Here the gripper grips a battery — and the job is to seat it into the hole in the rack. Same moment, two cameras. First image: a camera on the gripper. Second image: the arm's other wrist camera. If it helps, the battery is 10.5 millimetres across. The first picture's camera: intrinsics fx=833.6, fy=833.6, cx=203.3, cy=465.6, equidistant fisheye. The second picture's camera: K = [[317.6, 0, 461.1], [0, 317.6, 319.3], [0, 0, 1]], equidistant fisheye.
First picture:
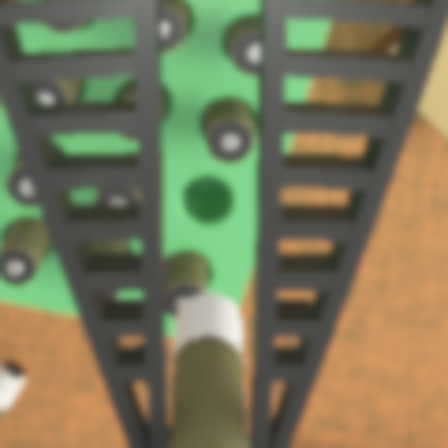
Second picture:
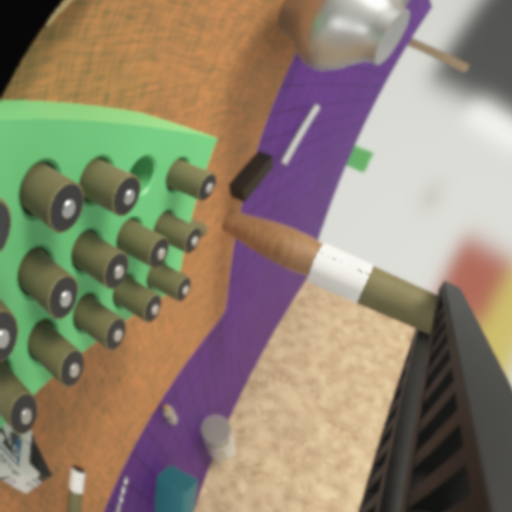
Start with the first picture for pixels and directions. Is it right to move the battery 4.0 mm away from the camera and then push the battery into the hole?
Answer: Yes. It's already straight, so go ahead.
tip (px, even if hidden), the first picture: [208, 321]
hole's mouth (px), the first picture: [206, 200]
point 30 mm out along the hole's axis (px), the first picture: [206, 249]
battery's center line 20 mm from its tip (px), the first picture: [208, 386]
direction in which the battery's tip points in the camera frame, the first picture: [0.00, -0.61, 0.79]
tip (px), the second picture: [315, 262]
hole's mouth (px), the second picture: [142, 176]
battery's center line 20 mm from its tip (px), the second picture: [385, 293]
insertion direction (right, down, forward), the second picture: [-0.86, -0.39, -0.33]
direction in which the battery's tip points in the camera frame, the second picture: [-0.86, -0.39, -0.33]
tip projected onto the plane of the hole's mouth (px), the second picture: [133, 179]
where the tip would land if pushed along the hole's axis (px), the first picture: [206, 185]
